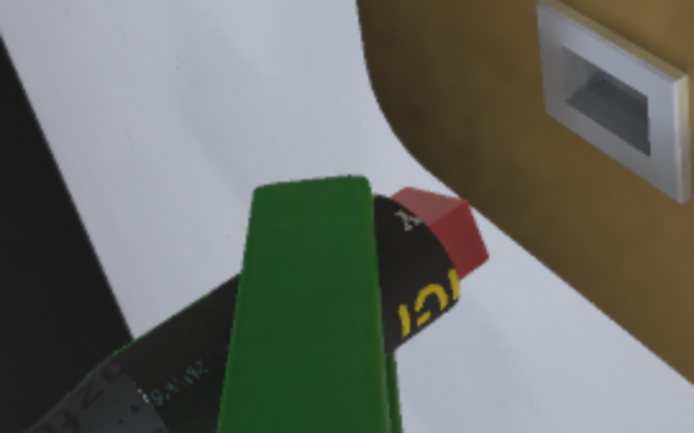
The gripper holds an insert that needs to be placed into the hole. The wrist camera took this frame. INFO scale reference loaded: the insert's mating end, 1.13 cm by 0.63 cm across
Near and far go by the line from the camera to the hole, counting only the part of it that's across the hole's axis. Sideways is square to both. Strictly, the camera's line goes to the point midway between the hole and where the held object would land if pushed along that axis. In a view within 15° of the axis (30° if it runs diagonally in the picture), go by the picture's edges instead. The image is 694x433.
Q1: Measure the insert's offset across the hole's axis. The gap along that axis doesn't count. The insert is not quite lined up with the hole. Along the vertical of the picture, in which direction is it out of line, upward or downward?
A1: Downward
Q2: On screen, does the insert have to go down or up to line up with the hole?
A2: Up
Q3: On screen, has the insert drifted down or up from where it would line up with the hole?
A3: Down
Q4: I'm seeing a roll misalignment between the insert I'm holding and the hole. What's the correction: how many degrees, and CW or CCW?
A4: 24° CW
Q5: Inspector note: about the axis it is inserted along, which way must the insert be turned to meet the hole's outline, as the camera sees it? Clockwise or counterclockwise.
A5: clockwise
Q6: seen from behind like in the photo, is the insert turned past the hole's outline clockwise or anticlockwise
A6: anticlockwise
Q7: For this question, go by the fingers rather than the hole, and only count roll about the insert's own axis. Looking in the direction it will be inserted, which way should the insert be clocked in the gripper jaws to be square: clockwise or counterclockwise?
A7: Clockwise
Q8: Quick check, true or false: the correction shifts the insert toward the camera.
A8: True
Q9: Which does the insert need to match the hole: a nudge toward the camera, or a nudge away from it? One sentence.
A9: It needs a nudge toward the camera.
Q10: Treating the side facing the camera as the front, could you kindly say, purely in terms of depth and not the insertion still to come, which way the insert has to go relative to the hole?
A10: Toward the front
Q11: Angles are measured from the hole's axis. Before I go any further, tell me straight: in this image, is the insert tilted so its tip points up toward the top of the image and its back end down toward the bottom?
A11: Yes
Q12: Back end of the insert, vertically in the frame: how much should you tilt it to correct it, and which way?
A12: 2°, up
